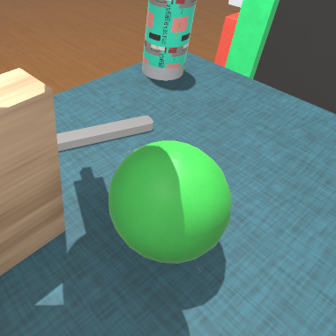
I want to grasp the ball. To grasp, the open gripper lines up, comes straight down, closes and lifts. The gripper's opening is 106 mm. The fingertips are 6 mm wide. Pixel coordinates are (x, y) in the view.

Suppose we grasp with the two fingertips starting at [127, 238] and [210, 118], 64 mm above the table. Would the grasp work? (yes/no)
no
